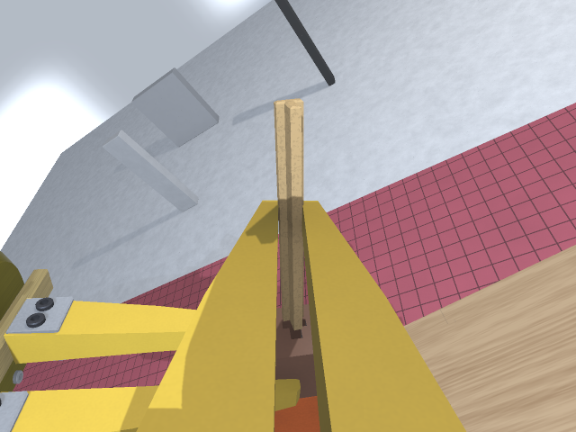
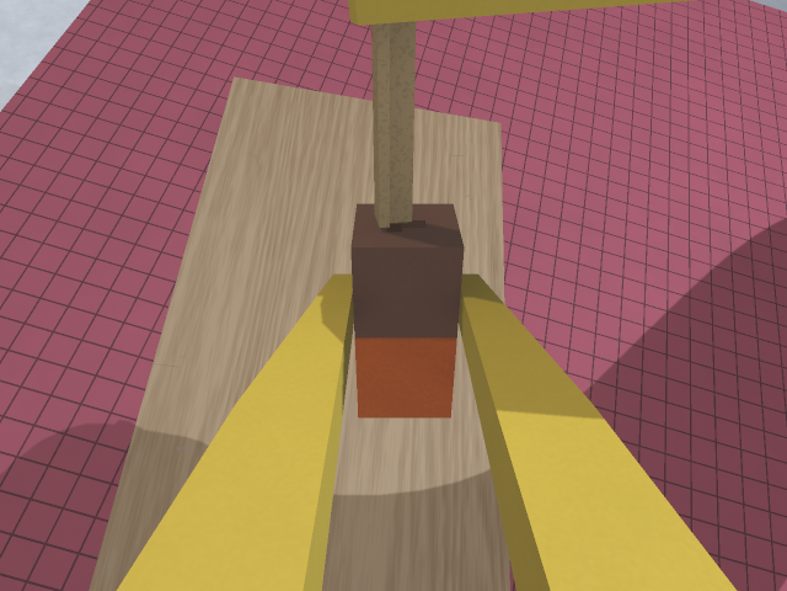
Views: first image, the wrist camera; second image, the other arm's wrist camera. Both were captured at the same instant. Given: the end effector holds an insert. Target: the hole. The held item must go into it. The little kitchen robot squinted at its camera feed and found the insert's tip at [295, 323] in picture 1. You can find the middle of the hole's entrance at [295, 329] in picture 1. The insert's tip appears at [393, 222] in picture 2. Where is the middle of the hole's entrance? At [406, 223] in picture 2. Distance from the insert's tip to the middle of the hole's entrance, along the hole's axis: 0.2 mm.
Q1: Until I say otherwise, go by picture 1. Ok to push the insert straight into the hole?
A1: No. Turn the insert 9° clockwise, as seen from its rear end. Move the insert 3 mm nearer to the camera. Then slide it straight in.
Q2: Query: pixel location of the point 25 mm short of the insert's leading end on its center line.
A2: [294, 265]
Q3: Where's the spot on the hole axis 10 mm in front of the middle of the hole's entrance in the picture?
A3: [294, 307]
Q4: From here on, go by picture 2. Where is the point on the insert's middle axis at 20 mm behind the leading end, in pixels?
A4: [394, 126]
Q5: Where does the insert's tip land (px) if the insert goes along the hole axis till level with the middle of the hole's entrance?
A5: [393, 223]
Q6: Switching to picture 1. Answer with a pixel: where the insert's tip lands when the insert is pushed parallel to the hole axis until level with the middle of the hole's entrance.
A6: [295, 323]
